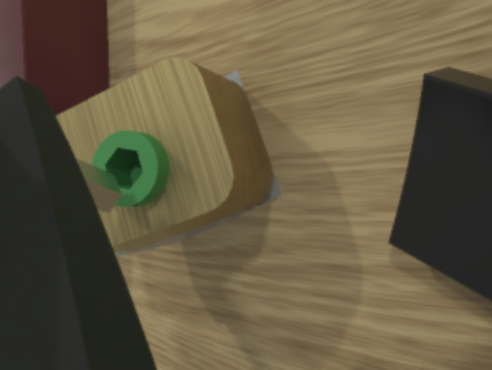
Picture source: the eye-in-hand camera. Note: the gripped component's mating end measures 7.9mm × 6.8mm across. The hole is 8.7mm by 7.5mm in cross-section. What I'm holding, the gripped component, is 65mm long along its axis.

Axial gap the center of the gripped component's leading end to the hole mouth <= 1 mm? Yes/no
No

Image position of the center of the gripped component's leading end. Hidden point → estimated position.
(103, 193)

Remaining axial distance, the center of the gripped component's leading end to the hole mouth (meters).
0.0094 m

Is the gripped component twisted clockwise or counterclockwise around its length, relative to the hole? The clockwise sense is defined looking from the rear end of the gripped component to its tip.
Counterclockwise

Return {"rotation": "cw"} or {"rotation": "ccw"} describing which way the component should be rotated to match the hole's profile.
{"rotation": "cw"}

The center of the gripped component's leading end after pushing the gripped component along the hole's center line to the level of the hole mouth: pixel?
(128, 194)

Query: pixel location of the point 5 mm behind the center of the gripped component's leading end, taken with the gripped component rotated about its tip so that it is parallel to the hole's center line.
(88, 193)

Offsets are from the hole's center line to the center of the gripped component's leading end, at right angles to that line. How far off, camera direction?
1.4 mm too close to the camera.

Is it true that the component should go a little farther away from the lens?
Yes

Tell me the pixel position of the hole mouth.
(123, 168)

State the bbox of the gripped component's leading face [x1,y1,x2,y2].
[86, 177, 119, 210]

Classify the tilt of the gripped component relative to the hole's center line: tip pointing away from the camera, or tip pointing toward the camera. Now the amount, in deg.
5 degrees away

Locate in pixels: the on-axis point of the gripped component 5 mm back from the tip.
(90, 189)

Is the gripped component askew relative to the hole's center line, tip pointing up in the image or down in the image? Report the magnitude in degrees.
9 degrees down

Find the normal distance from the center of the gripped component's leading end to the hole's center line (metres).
0.0051
